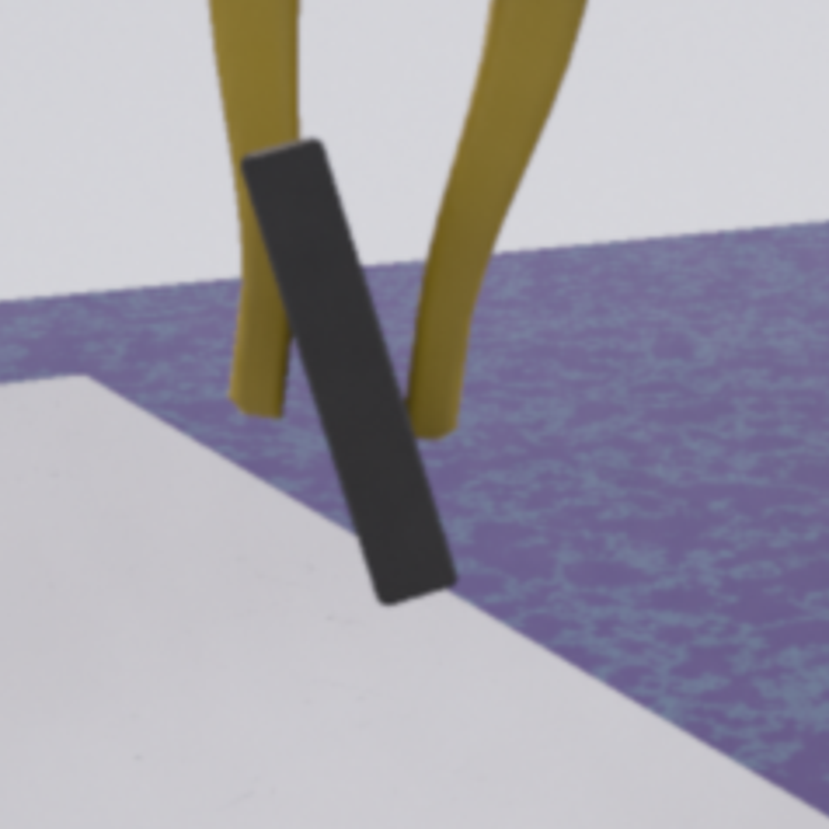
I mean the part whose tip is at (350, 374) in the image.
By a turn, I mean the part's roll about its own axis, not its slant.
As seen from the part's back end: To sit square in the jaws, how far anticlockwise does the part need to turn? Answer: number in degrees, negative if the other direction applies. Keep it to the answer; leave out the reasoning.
24
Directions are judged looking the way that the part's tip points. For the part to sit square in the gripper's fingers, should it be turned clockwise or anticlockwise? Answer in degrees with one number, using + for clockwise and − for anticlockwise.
-24
